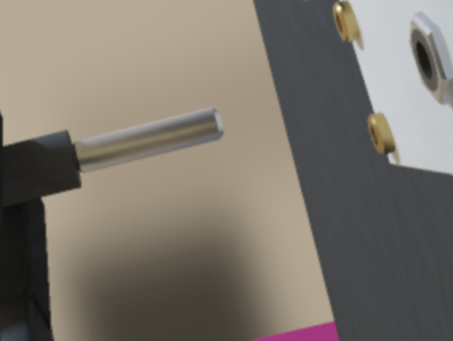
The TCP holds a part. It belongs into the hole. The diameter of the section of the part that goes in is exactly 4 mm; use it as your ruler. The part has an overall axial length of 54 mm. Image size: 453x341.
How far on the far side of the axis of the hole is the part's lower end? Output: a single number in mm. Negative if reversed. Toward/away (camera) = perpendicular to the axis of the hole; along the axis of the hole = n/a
3

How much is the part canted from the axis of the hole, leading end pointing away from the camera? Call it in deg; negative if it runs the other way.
4

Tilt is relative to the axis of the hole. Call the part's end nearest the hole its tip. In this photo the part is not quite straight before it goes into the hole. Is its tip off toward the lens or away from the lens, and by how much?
Away from the lens, 4°

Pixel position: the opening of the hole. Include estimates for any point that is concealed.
(424, 60)

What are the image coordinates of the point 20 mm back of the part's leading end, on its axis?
(58, 162)

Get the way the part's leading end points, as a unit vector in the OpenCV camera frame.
[0.96, -0.25, -0.12]

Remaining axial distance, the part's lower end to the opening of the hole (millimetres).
23 mm

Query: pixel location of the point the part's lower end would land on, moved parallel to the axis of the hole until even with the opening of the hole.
(419, 66)
